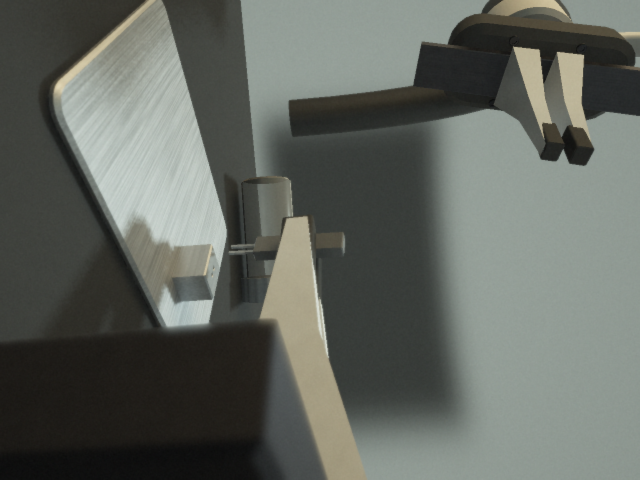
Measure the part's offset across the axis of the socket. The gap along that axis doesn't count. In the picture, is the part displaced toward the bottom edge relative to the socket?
No

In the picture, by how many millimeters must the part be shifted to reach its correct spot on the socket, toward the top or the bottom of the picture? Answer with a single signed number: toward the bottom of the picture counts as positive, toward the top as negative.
+5.6 mm

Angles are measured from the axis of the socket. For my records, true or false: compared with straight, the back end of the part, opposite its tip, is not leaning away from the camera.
True

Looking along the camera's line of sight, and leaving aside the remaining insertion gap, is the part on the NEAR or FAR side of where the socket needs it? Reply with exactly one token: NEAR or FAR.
FAR

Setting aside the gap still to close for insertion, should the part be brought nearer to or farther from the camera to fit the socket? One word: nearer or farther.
nearer

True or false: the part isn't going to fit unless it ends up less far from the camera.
True
